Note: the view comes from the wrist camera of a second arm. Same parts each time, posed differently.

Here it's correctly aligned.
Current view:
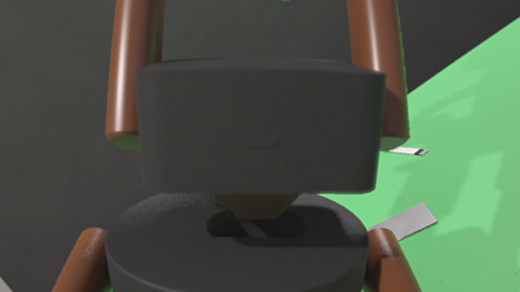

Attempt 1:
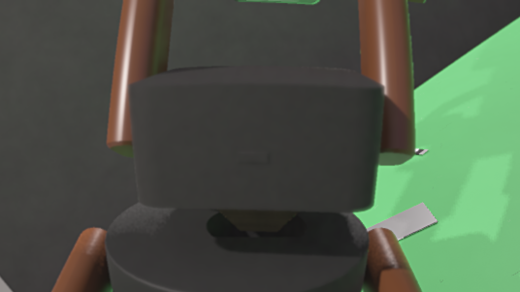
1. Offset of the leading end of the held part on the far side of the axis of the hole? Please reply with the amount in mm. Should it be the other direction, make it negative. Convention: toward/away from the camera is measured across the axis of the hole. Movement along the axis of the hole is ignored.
-2.2
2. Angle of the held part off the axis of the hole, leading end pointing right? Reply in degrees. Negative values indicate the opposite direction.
0.7
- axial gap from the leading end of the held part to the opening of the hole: 0.6 mm

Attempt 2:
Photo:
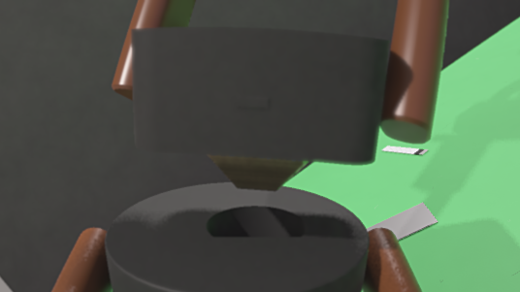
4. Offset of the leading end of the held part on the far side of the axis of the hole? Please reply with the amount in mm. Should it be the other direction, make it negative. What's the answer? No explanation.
-0.1
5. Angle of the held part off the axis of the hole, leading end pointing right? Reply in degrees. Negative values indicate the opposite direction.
-1.9
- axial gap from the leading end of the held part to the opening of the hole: 10.6 mm

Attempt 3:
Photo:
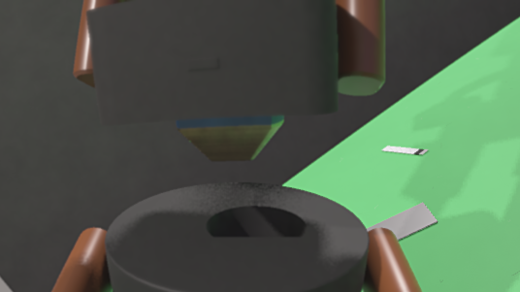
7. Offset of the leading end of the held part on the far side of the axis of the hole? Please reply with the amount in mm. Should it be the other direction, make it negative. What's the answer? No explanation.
1.4
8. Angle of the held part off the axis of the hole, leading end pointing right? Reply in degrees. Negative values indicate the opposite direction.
3.6
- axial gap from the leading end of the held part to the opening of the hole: 17.3 mm

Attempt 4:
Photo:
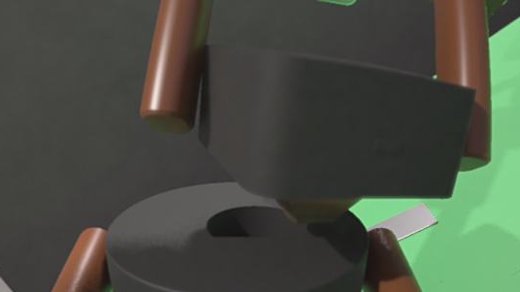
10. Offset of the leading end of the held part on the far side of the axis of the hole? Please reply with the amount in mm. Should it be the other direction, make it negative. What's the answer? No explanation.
-4.7
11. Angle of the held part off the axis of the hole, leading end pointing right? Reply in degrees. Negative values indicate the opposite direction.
-5.1
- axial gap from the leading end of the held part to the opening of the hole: 4.6 mm

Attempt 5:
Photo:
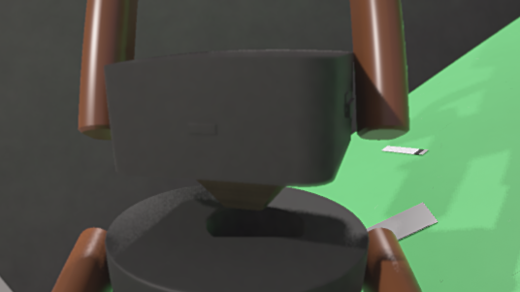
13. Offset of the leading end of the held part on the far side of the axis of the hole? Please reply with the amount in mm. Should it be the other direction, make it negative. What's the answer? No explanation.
1.3
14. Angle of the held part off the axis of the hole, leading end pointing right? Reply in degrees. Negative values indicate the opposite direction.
2.0
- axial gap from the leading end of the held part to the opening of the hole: 5.0 mm
